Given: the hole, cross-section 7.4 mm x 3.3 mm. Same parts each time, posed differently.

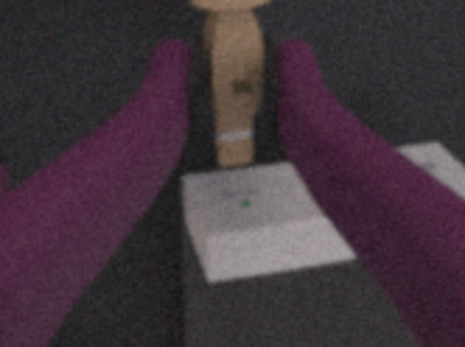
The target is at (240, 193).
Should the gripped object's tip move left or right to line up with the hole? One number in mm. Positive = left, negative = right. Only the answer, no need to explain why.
-1
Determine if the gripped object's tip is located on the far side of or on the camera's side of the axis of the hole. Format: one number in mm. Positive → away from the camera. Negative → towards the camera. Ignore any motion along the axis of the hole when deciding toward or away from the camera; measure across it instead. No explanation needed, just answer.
-1
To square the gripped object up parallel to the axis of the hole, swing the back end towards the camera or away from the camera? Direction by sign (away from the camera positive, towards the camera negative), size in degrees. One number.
3

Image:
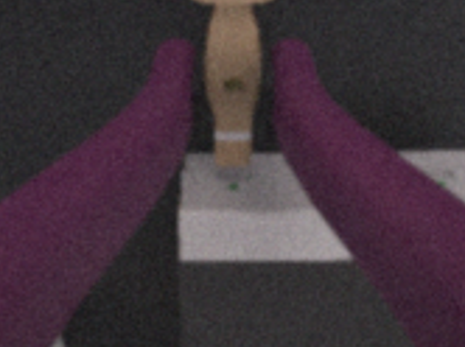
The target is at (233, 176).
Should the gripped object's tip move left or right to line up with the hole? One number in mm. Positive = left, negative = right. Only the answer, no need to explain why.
0
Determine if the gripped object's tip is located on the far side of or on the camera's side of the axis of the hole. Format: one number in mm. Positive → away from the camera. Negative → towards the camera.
0
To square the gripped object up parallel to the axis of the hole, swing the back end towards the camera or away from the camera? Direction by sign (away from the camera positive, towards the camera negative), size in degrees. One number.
0

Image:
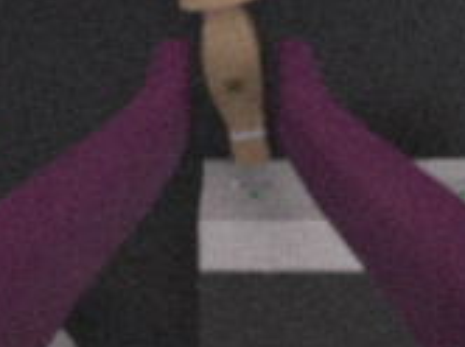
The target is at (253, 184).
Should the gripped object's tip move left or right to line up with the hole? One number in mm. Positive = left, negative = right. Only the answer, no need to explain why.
0
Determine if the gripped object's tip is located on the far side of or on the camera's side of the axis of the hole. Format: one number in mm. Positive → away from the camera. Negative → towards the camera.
3
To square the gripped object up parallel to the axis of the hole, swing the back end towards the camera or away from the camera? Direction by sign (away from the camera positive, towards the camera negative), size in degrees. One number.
2

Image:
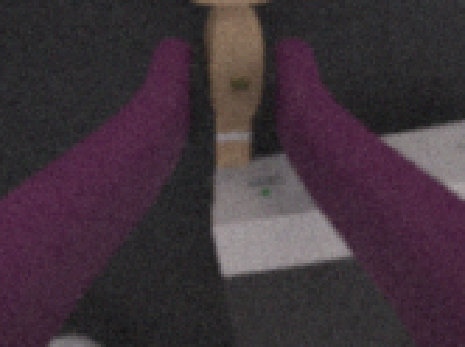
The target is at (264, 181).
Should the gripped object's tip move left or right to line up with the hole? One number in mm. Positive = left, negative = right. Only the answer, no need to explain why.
-5
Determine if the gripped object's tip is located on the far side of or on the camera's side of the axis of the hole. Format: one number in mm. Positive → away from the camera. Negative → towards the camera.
5

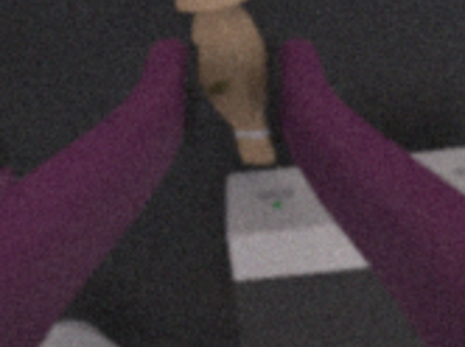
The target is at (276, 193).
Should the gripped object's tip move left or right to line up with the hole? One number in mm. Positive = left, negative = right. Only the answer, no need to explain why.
-3
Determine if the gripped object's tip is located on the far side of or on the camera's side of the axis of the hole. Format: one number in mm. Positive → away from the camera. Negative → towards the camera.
-3
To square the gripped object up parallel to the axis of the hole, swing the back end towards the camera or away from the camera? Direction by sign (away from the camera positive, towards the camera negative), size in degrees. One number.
0

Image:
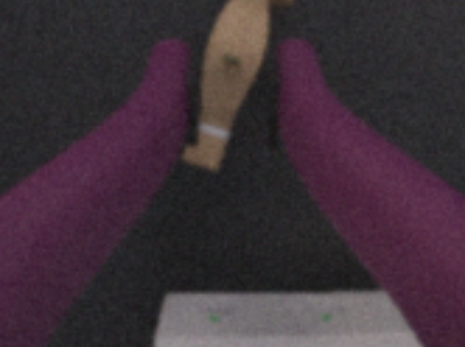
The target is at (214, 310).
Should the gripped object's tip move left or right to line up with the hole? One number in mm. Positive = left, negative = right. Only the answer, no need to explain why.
-2
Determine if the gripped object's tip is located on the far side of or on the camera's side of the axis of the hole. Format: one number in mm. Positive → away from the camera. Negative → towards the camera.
2
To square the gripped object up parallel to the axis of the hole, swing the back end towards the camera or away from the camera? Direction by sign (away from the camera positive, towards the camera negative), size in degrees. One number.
-11

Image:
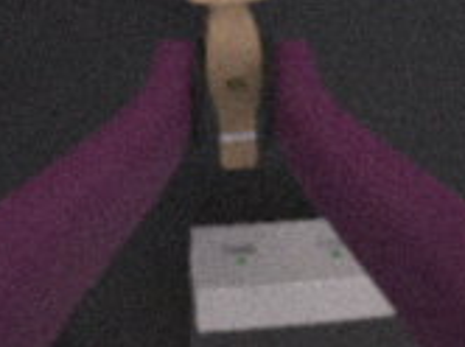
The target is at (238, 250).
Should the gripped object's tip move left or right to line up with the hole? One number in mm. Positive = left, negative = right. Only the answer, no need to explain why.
0
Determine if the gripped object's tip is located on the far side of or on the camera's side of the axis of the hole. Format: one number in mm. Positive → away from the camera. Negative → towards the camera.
-5
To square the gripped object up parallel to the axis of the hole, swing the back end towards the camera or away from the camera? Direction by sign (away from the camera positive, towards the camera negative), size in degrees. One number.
-1

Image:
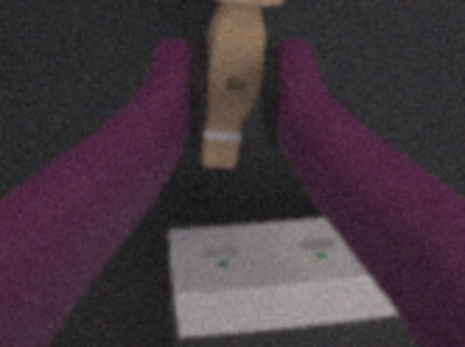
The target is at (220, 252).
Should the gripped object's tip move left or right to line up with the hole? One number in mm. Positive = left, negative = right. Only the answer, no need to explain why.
0
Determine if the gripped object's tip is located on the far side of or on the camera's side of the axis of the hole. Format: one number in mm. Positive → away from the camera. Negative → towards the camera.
0
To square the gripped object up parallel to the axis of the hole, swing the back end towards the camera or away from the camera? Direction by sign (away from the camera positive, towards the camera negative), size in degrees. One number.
-1
